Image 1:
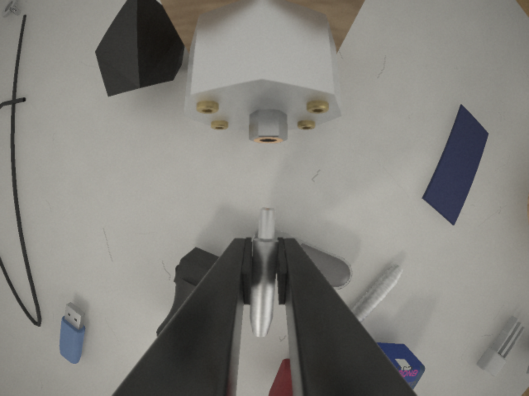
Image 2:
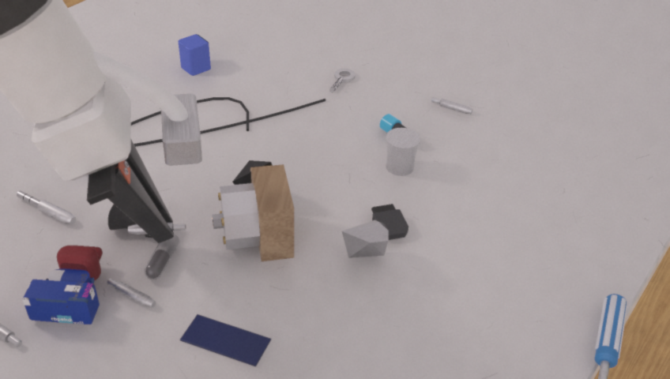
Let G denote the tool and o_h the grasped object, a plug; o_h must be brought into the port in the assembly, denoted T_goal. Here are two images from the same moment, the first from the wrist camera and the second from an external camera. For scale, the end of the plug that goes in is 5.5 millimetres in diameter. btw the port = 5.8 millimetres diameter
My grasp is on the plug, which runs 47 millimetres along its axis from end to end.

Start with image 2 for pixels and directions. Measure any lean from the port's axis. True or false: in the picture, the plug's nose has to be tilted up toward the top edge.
True
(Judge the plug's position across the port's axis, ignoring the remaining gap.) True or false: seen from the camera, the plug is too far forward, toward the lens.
False
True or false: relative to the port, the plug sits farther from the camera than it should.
True
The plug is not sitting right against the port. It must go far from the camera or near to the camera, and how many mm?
Near to the camera, by 2 mm.
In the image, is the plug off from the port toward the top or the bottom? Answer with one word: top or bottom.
bottom
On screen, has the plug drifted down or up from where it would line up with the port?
Down
